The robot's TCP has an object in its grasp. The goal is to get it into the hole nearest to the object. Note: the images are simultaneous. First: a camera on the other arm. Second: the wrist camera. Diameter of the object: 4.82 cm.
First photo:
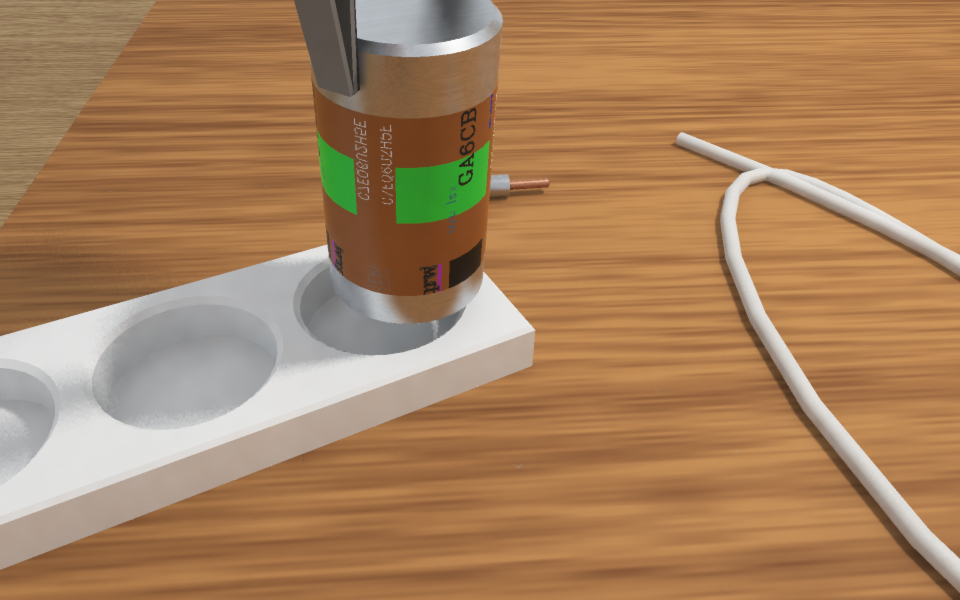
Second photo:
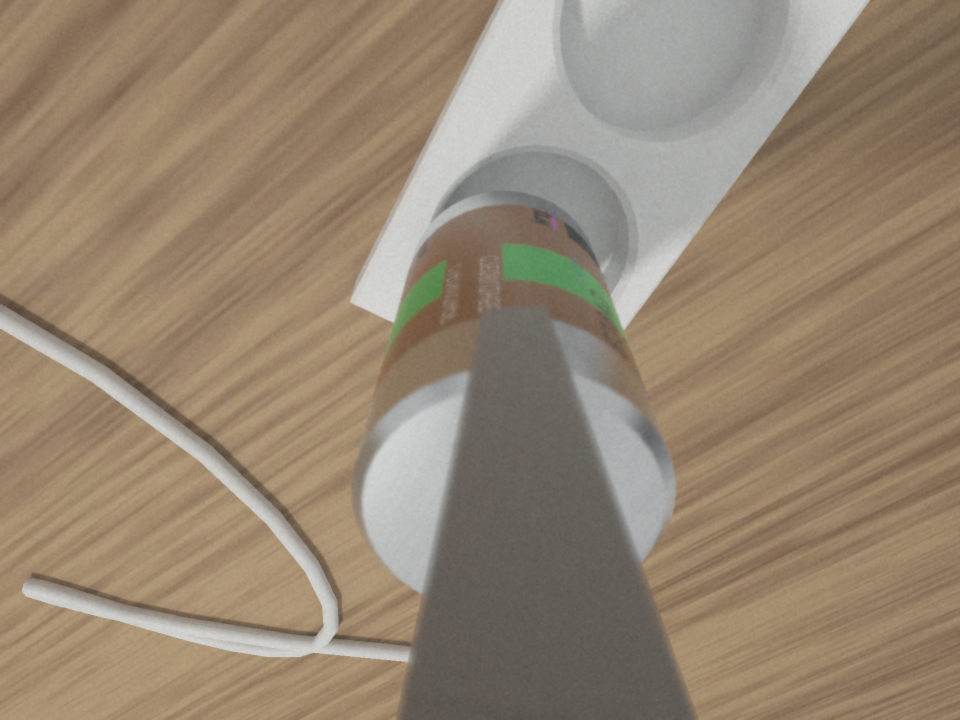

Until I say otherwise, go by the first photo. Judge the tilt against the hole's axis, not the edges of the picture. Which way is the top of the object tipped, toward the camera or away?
toward
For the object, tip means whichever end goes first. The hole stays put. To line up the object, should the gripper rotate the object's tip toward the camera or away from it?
Rotate the tip 2° toward the camera.
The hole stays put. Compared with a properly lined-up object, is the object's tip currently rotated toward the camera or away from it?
The tip is rotated 2° away from the camera.
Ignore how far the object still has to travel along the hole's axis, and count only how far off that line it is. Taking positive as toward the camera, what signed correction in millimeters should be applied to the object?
-2 mm
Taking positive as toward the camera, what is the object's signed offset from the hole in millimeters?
+2 mm
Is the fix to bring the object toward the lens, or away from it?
Away from the lens, 2 mm.
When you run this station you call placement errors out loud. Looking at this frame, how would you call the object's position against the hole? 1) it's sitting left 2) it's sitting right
2
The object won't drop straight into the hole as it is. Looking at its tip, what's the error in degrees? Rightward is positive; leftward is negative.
-2°
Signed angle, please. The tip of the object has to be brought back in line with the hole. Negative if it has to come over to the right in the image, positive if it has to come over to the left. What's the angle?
-2°
